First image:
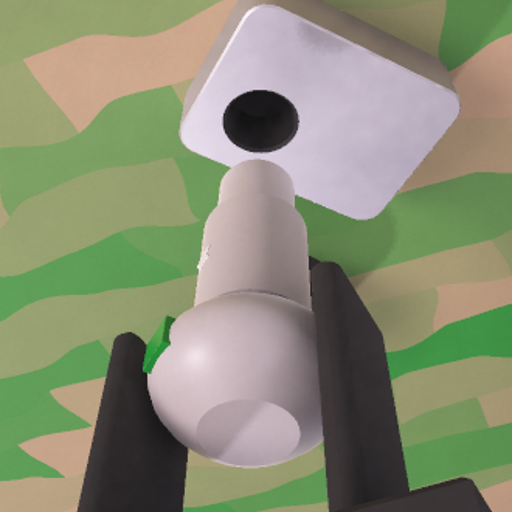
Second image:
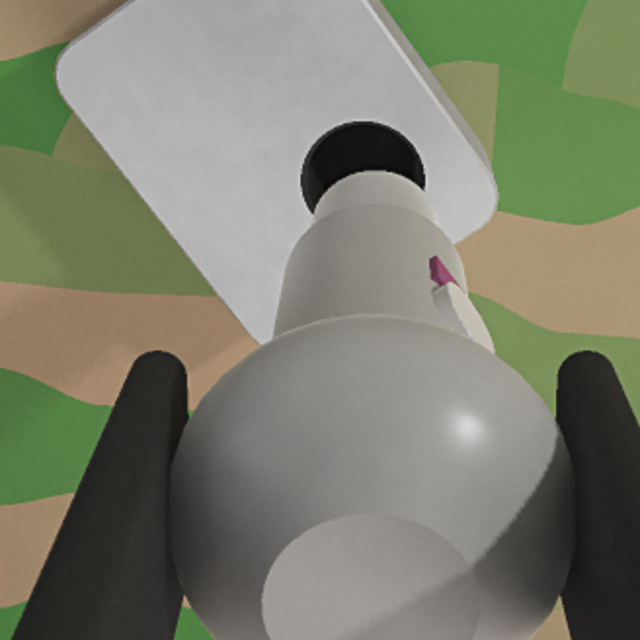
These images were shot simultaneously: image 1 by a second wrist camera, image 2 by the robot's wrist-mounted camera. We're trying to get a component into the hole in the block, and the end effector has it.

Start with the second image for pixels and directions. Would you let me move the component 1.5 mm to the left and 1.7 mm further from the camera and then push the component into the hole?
No. Swing the component's tail end 3 degrees nearer to the camera, pivoting on its tip. Then make that move, and push it straight in.

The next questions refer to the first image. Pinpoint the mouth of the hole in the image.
(260, 122)

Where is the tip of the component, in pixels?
(257, 188)

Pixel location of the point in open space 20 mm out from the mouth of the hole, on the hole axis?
(260, 182)

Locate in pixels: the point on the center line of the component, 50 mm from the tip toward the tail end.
(248, 422)

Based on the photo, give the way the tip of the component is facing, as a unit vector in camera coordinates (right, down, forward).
[0.01, -0.47, 0.88]

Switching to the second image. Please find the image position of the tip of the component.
(375, 228)

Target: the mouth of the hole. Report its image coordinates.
(362, 181)

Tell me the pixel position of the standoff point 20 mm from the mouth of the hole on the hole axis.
(361, 245)

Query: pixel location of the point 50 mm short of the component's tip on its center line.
(371, 586)

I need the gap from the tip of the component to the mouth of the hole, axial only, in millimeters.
19.1 mm

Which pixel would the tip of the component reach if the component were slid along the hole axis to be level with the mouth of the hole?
(374, 168)

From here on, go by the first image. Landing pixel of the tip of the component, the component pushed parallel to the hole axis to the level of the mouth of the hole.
(257, 130)

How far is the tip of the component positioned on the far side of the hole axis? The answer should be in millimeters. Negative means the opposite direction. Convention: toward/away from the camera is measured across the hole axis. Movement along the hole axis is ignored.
2.2

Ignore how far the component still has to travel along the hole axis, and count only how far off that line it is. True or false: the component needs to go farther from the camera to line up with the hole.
False
